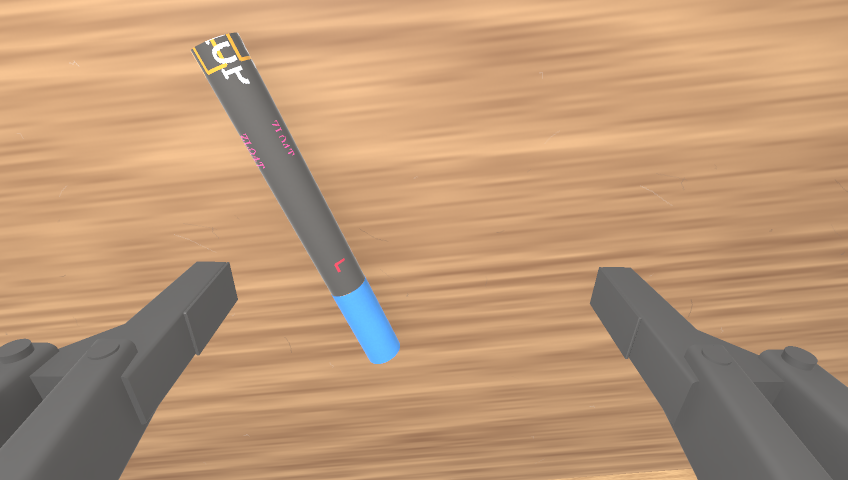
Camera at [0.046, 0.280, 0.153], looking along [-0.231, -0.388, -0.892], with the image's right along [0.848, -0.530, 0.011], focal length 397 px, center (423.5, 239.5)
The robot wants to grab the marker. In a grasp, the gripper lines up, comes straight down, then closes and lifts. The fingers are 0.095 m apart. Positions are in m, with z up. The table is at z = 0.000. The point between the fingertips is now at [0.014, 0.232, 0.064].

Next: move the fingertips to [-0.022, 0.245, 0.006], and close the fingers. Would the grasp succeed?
Yes.

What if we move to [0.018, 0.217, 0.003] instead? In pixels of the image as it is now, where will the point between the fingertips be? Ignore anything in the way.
[443, 222]

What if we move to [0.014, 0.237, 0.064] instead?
[404, 268]
